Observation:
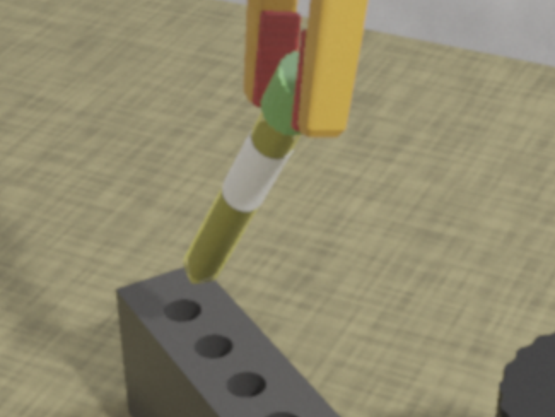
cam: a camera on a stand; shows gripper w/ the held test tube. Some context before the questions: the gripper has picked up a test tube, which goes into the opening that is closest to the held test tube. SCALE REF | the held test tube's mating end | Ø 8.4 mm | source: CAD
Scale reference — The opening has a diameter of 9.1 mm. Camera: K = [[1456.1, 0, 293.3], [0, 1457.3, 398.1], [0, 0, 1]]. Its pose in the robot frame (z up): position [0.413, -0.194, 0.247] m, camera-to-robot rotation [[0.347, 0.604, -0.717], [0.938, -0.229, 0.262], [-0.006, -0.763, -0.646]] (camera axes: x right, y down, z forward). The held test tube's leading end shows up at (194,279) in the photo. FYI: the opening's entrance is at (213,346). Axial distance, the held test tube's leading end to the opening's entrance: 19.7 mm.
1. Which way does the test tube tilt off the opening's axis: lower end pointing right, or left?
left

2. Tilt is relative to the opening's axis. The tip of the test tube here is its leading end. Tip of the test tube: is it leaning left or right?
Left.

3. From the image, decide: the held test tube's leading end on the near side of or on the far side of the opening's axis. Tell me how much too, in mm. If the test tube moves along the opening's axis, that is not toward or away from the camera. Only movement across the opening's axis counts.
near side, 0.9 mm

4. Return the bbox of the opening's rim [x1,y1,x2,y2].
[194, 334, 233, 358]

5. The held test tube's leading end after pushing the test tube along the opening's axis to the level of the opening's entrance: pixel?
(198,349)

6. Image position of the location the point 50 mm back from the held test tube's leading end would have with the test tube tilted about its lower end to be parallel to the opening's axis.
(181,74)

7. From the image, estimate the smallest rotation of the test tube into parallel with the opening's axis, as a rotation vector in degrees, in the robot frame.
[8, -31, 0]

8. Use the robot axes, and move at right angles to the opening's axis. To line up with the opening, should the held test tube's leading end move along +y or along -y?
+y

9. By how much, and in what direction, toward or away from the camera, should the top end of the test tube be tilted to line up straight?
28.6° away from the camera

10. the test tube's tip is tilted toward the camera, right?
no

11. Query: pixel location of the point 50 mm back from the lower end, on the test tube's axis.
(257,165)

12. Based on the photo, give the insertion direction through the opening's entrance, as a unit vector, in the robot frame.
[0.00, 0.00, -1.00]

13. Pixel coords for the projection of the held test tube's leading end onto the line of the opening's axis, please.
(210,276)

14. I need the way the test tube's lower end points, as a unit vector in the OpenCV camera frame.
[-0.30, 0.36, 0.88]

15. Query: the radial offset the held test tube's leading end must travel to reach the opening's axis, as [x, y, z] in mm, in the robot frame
[0.1, 3.7, 0.0]
